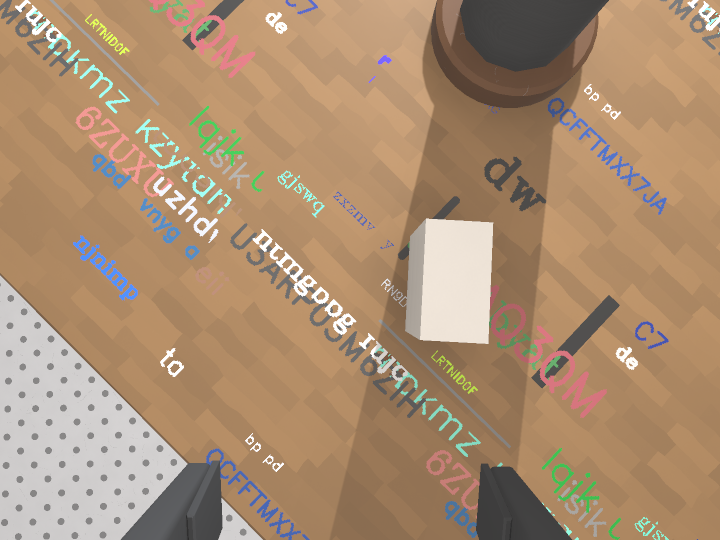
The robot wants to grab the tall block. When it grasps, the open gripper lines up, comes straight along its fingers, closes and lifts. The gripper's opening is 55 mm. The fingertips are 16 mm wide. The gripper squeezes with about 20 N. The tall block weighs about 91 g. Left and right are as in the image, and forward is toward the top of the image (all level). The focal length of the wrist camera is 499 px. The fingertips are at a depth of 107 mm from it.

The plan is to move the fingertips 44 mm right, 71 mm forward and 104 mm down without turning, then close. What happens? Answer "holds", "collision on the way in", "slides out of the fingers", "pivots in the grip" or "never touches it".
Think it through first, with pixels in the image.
Open fingertips: (390, 230) and (517, 232)
Their height above the table: 68 mm
Way in: clear.
Between the pads: nothing. They close 3 mm short of it.
Answer: never touches it

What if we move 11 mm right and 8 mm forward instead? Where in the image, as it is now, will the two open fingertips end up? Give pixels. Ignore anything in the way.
(271, 456) and (526, 459)

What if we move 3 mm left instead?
(206, 493) and (462, 496)
